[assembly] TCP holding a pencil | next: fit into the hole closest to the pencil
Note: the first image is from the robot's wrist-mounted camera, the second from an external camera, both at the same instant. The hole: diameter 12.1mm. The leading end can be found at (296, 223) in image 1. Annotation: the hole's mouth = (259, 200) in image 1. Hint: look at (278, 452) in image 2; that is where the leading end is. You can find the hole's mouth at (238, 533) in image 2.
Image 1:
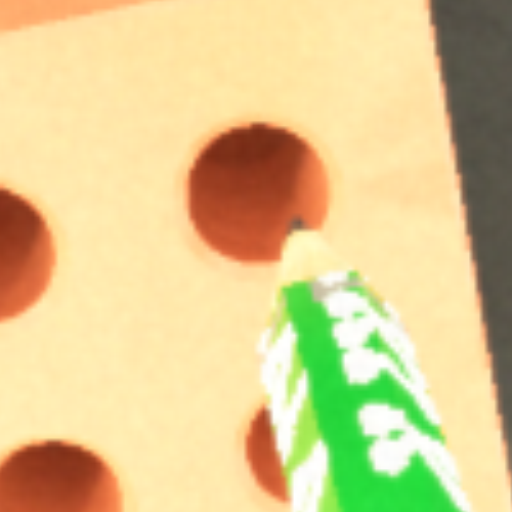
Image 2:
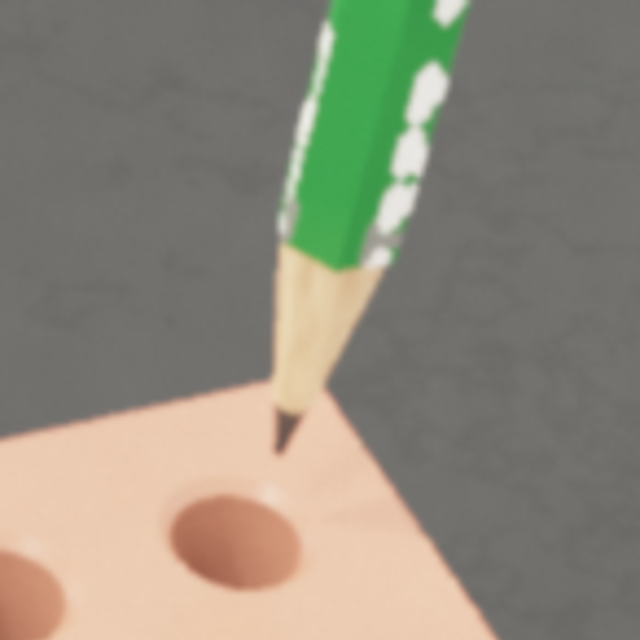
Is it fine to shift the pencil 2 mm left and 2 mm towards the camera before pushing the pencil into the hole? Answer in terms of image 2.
Yes. It's already straight, so go ahead.
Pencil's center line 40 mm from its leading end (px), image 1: (356, 427)
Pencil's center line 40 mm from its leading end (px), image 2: (382, 67)
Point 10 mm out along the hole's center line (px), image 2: (261, 449)
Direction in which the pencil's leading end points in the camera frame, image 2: [-0.10, 0.61, 0.79]
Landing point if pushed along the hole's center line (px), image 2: (259, 522)
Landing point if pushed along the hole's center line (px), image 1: (286, 186)
